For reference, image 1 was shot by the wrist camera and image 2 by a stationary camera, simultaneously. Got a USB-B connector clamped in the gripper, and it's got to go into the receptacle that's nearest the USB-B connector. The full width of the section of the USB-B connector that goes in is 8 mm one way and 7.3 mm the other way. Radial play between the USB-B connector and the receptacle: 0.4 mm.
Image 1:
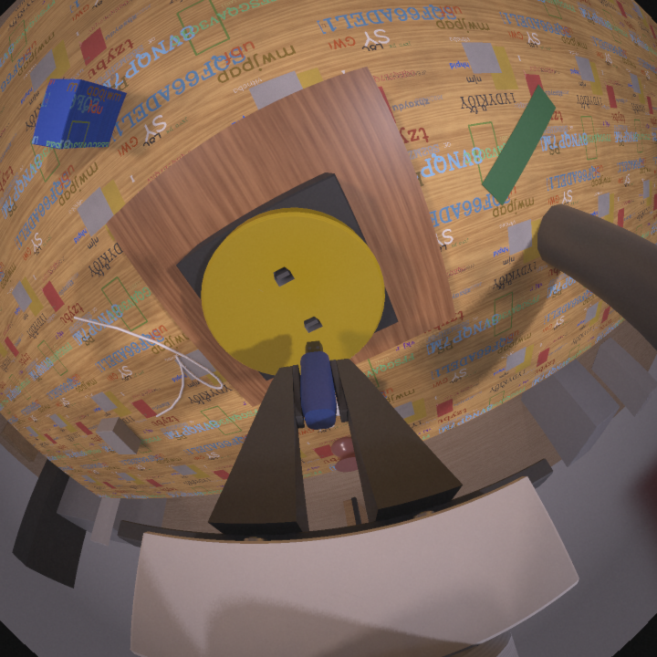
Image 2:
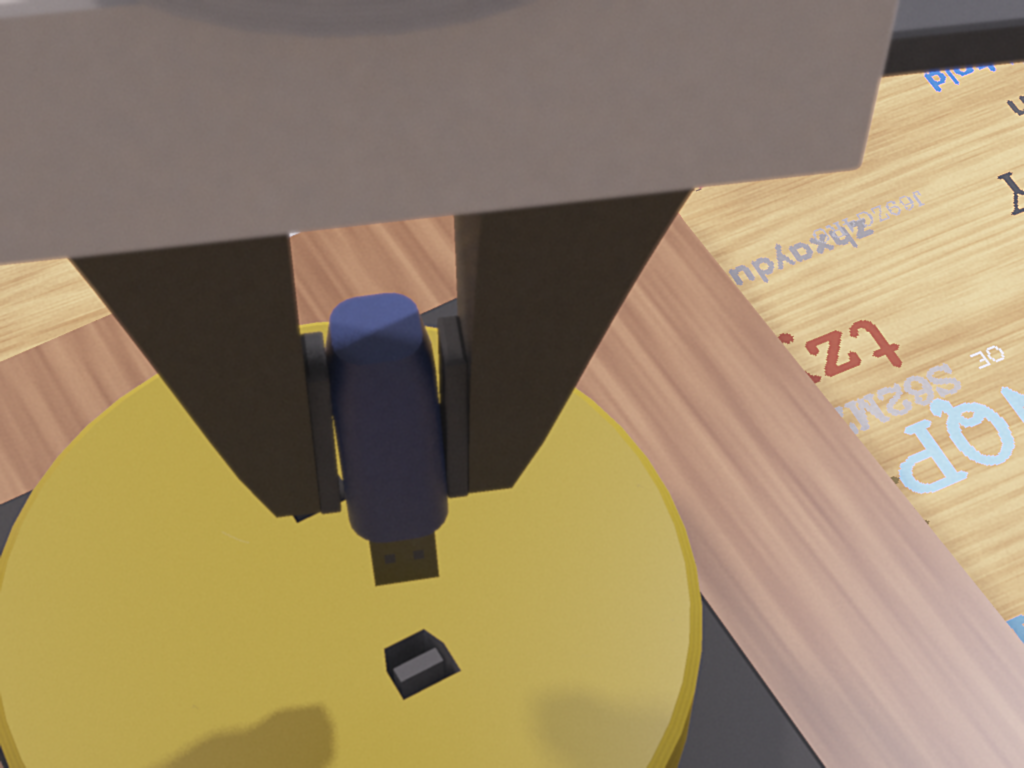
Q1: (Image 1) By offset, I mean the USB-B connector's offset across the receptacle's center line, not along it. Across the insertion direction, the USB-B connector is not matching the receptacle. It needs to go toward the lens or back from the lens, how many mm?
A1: Back from the lens, 2.3 mm.

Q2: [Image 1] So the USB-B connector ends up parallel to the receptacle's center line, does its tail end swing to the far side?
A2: Yes

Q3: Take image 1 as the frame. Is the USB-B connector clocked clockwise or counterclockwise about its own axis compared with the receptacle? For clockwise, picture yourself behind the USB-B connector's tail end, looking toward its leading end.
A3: Clockwise

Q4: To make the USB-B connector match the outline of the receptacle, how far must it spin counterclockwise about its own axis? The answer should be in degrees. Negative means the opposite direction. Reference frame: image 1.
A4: 21

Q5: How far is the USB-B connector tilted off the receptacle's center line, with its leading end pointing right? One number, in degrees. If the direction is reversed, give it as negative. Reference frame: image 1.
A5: 1

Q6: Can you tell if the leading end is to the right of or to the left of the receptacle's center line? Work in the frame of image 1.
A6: Left
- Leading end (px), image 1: (313, 347)
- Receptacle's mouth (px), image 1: (312, 324)
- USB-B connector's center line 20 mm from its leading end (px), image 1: (316, 374)
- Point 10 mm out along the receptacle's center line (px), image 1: (313, 334)
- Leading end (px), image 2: (403, 558)
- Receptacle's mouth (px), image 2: (418, 661)
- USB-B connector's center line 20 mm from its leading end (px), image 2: (392, 462)
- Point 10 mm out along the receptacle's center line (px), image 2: (415, 626)
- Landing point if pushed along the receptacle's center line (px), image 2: (410, 647)
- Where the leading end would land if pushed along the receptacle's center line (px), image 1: (310, 320)

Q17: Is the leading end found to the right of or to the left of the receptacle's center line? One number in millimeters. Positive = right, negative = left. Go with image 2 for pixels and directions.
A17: -0.9

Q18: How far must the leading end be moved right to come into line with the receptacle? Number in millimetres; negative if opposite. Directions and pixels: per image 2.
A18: 0.9
